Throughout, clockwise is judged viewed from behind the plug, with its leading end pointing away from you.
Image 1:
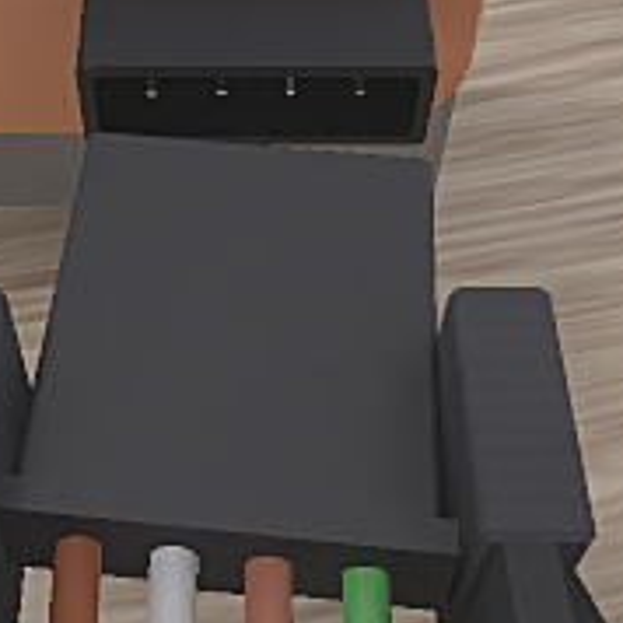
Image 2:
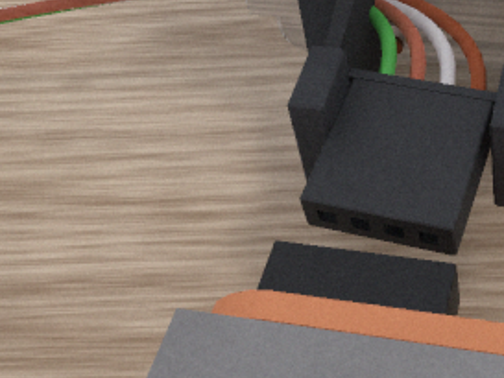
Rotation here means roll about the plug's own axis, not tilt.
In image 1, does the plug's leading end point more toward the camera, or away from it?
away
